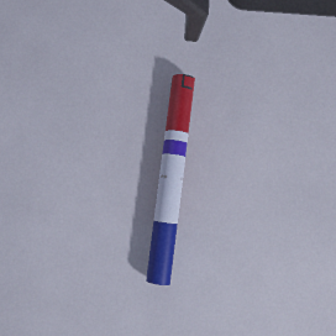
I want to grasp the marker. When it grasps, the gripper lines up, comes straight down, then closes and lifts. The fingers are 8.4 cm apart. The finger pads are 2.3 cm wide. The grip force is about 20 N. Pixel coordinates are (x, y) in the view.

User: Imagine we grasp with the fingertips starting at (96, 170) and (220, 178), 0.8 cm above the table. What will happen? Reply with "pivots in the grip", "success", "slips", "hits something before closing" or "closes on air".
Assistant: success
